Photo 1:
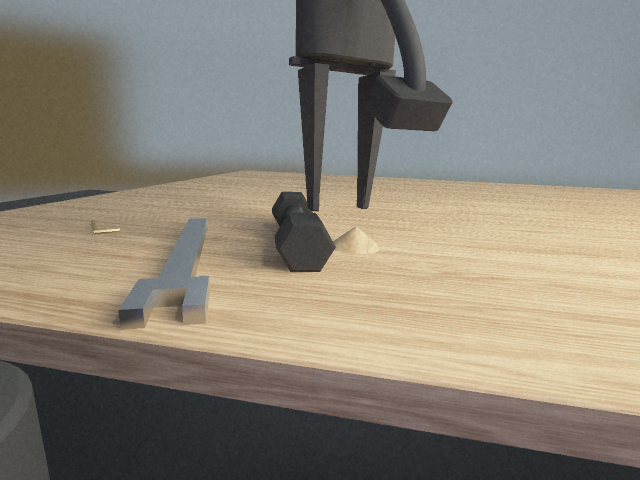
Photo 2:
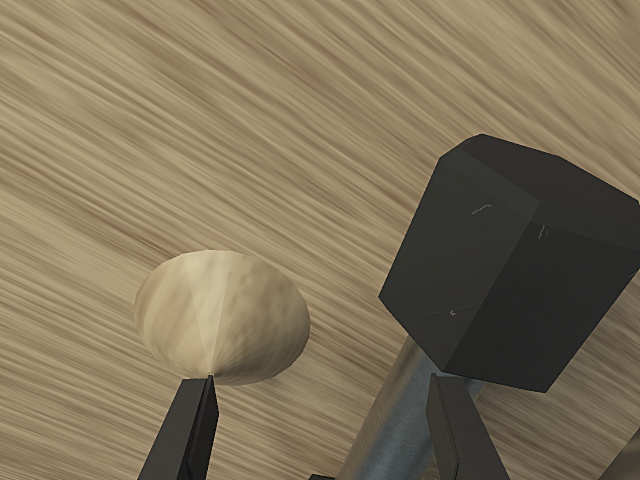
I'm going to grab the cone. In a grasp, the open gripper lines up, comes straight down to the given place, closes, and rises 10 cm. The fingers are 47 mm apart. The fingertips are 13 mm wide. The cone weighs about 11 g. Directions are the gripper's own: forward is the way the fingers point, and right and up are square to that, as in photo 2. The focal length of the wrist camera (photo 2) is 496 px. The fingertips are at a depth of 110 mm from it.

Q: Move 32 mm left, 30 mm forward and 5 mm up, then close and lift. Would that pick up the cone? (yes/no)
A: no

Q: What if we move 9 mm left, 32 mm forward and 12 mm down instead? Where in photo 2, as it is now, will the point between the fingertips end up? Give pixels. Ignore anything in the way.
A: [291, 335]

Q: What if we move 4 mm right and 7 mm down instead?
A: [339, 414]

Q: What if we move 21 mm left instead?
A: [227, 394]

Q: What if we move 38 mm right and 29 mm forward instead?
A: [461, 309]

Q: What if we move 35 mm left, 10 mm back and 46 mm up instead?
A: [96, 241]

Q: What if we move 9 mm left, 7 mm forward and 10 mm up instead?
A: [279, 339]

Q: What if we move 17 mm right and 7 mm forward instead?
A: [392, 371]
